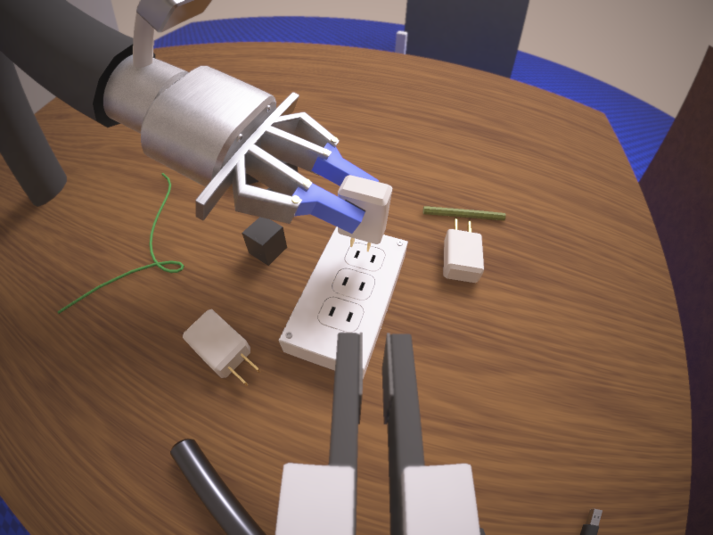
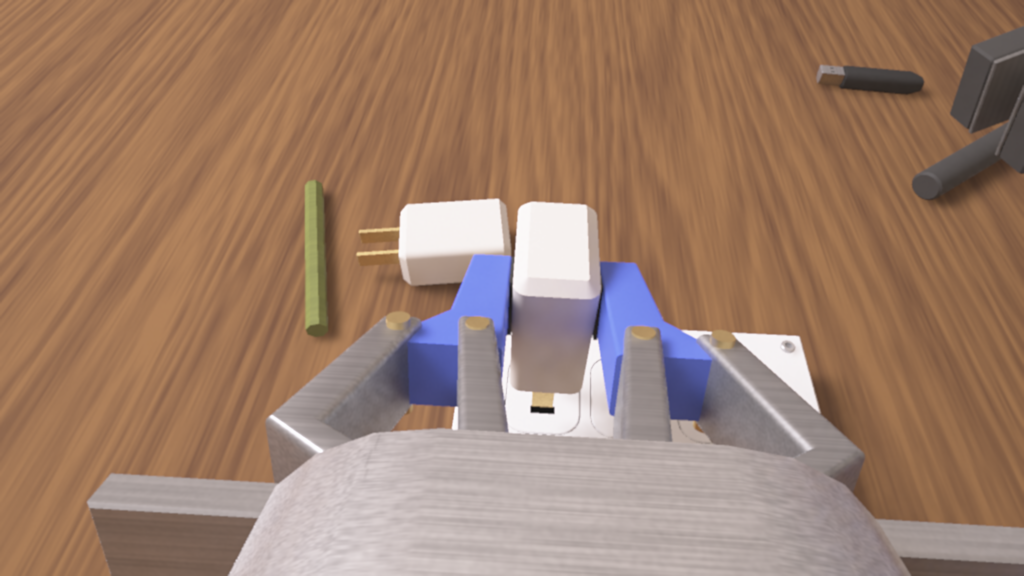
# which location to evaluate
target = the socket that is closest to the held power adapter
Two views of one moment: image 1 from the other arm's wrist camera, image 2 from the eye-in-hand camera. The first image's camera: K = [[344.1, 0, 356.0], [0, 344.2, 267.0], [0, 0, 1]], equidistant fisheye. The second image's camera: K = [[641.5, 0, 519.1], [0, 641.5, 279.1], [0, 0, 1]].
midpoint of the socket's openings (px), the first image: [365, 256]
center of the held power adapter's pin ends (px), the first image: [360, 246]
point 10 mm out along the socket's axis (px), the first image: [365, 248]
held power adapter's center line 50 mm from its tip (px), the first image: [364, 198]
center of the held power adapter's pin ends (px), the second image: [542, 386]
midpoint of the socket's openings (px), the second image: [543, 391]
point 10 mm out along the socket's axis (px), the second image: [544, 374]
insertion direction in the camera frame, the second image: [0.00, 0.66, 0.75]
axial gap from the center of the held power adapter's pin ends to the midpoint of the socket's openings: 9.8 mm
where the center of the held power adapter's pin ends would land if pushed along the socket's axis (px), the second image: [541, 403]
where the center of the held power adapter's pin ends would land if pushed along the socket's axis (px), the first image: [360, 254]

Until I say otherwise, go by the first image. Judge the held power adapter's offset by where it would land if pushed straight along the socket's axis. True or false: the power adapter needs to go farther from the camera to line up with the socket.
False

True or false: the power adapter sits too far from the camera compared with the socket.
True

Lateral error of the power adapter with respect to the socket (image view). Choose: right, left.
Left

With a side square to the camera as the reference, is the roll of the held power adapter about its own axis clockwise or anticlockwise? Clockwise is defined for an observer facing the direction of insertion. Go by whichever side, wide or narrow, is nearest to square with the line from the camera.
clockwise

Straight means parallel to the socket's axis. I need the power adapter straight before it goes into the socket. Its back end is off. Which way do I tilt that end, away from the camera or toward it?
Away from the camera.

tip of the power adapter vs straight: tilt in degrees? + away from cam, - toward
+2°
